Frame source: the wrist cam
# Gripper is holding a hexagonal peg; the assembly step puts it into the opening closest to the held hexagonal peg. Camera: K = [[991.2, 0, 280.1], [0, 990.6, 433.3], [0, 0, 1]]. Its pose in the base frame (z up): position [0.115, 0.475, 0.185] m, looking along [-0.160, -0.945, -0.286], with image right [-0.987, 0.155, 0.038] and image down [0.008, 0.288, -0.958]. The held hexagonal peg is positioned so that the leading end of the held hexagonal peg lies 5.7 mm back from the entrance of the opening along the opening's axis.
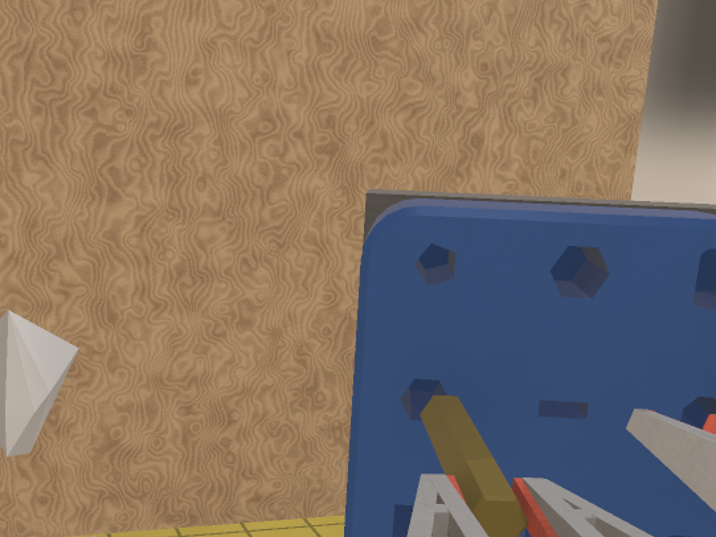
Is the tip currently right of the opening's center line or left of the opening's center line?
Right

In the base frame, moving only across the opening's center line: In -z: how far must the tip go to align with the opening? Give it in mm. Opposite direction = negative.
-1.3

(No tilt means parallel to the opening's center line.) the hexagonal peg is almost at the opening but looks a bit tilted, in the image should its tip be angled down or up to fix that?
its tip should be angled down.

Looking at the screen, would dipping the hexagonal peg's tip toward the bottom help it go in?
Yes

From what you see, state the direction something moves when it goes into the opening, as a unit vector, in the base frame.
[-0.27, -0.96, 0.00]

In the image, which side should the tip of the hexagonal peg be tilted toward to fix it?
Right

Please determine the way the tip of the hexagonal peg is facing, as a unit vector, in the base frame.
[-0.16, -0.99, 0.03]

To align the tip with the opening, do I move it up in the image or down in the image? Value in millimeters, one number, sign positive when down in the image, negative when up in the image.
-1.5

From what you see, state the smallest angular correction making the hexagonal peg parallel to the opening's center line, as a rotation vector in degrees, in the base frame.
[2, 0, -6]

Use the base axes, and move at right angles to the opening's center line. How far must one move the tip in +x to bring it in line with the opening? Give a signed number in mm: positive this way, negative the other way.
3.6
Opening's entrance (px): [425, 400]
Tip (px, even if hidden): [443, 414]
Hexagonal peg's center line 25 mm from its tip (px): [463, 454]
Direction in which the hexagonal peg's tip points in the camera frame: [0.01, -0.31, 0.95]
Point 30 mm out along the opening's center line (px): [428, 440]
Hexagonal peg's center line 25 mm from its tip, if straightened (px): [448, 450]
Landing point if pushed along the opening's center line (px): [442, 407]
